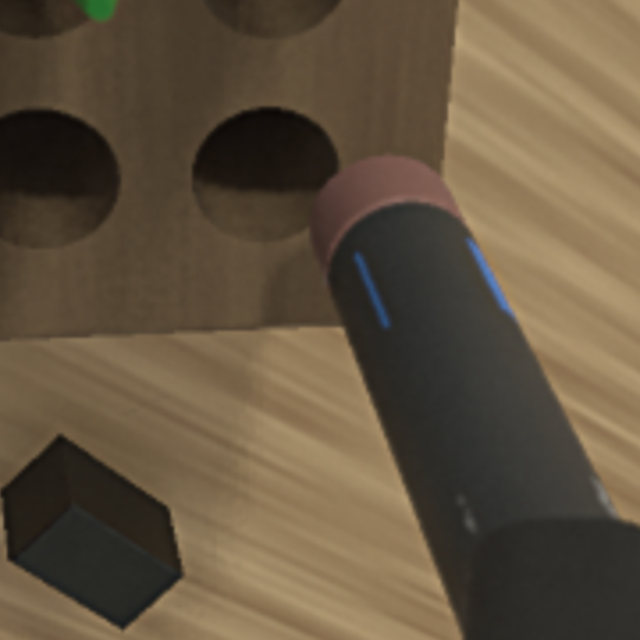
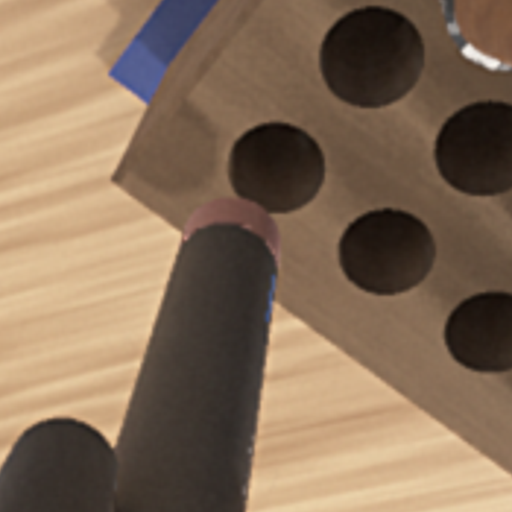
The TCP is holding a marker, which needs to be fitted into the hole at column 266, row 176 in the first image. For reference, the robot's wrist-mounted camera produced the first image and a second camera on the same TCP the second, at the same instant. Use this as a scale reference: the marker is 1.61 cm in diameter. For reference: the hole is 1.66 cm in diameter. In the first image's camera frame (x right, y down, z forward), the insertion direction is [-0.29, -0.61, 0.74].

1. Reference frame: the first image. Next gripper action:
Shift the marker 9.8 mm to the left and 3.9 mm toward the viewer. Then guide it straight in.
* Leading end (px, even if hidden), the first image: (380, 219)
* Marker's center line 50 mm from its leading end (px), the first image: (501, 486)
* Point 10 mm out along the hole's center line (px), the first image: (282, 219)
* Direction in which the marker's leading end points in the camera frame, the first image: [-0.29, -0.61, 0.74]
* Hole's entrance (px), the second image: (276, 168)
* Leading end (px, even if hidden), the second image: (232, 240)
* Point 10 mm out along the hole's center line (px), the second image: (272, 191)
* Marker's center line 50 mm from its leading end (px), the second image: (194, 406)
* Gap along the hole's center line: 10.9 mm
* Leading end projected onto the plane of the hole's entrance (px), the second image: (238, 213)
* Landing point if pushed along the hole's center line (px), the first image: (360, 173)
